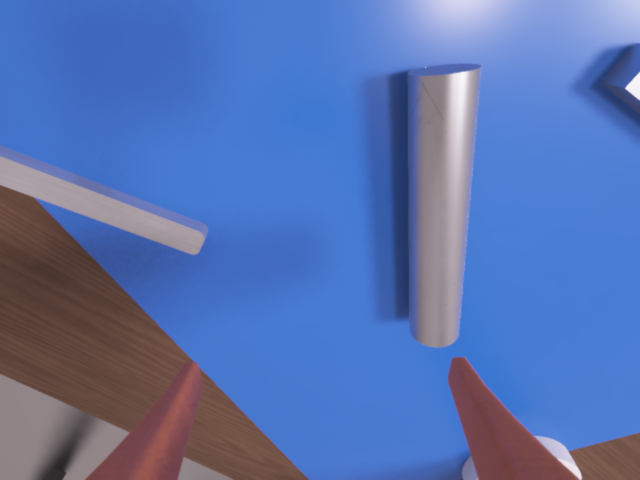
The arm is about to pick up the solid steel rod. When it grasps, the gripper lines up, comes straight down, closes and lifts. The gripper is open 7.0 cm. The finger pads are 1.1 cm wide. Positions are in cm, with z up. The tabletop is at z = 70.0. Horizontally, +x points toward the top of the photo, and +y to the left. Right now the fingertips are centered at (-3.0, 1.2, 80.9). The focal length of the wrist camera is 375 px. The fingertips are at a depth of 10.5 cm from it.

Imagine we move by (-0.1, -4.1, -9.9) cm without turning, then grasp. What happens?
It's held firmly, and lifts cleanly.

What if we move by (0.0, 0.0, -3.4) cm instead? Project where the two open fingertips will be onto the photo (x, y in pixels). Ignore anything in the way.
(225, 296) and (420, 293)

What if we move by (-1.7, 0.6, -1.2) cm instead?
(201, 377) and (412, 373)

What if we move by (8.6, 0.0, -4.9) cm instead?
(198, 18) and (449, 12)

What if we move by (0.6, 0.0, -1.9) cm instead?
(213, 309) and (434, 305)
